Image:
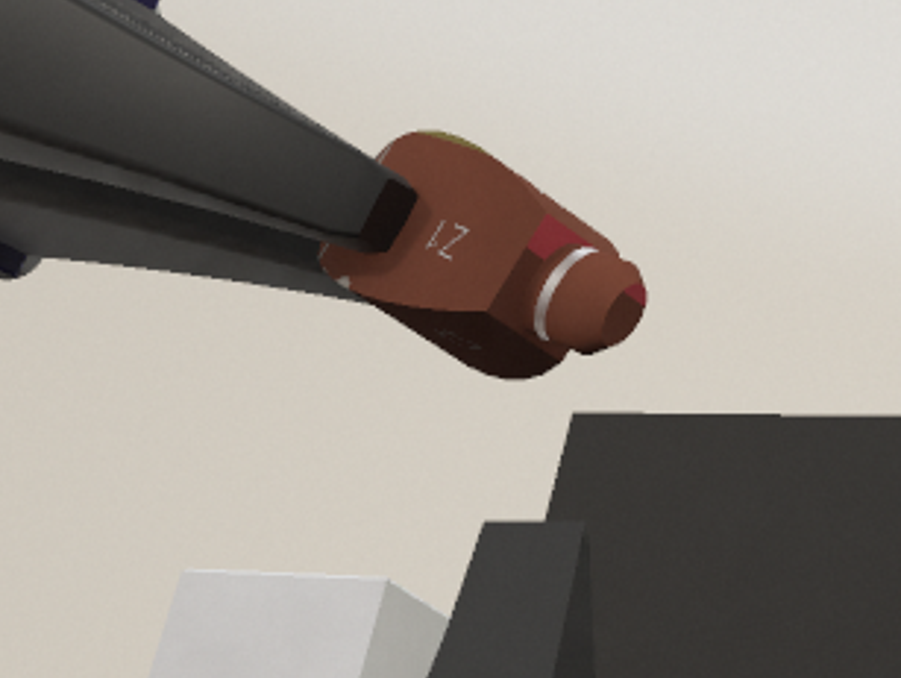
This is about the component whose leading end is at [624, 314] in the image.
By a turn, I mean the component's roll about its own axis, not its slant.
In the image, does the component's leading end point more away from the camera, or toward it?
Toward
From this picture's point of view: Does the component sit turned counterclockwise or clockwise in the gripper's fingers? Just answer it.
Clockwise
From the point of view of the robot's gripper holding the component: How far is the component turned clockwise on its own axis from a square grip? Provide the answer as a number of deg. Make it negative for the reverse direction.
-6
